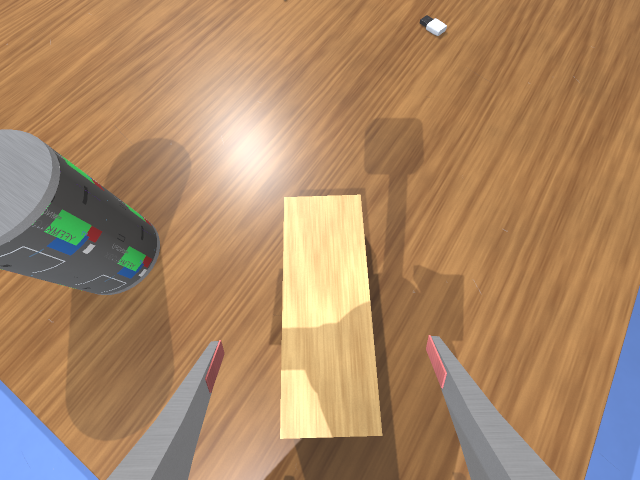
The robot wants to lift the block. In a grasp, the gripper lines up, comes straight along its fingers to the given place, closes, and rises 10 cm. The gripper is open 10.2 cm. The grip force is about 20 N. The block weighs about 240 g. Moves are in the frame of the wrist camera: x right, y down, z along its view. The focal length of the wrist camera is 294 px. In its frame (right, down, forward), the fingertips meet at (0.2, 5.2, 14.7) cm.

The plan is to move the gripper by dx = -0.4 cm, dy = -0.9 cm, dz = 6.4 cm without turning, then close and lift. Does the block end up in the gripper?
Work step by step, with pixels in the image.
Open fingertips: (246, 302) and (388, 299)
Their height above the table: 2.9 cm
Way in: clear.
The fingers overlap it by 2.7 cm from their tips.
Width at the pads: 5.8 cm
Once gripped, the pads press on it head-on.
Weight: about 240 g
Center of mass: (326, 304)
The pads can hold that.
Answer: Yes

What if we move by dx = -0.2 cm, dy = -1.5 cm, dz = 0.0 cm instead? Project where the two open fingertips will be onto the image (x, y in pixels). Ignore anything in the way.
(218, 316) and (422, 312)

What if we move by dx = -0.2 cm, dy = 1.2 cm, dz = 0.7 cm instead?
(223, 364) and (419, 360)
